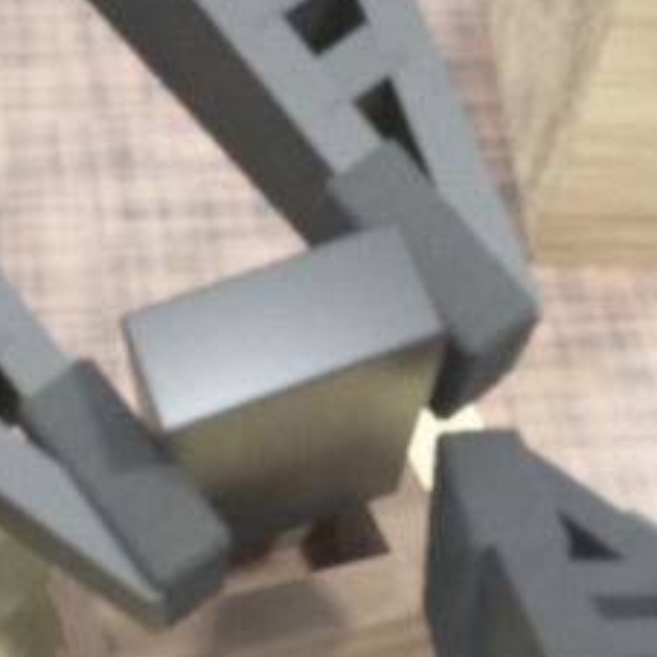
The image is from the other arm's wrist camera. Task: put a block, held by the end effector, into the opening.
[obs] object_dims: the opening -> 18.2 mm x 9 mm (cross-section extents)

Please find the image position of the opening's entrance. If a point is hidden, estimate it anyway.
(261, 535)
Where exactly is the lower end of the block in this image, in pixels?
(274, 486)
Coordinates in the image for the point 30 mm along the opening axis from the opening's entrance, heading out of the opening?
(309, 260)
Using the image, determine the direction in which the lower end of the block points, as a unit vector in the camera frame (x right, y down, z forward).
[0.08, 0.21, 0.97]
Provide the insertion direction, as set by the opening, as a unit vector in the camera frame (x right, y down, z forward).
[-0.03, 0.55, 0.83]
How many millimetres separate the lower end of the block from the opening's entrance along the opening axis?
6 mm
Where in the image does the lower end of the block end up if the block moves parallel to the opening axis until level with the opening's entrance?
(267, 529)
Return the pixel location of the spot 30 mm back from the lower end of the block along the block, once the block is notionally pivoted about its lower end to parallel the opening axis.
(327, 187)
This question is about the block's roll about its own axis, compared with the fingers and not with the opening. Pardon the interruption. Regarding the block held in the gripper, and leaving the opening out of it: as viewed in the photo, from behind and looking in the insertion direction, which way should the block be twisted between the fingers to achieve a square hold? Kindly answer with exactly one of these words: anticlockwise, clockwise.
anticlockwise
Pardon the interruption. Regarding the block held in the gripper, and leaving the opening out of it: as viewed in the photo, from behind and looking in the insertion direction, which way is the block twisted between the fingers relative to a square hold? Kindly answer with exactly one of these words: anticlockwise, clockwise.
clockwise
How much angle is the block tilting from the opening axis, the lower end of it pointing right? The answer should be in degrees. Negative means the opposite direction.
2
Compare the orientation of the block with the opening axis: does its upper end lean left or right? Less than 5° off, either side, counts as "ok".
ok
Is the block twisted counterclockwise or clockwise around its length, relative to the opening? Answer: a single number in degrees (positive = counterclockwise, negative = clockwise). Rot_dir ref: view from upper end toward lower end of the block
1
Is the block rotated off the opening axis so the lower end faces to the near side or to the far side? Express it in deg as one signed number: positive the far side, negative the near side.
22
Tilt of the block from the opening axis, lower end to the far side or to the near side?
Far side
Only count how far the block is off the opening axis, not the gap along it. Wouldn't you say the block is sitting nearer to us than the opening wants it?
No
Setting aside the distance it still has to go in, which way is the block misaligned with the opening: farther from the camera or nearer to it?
Farther
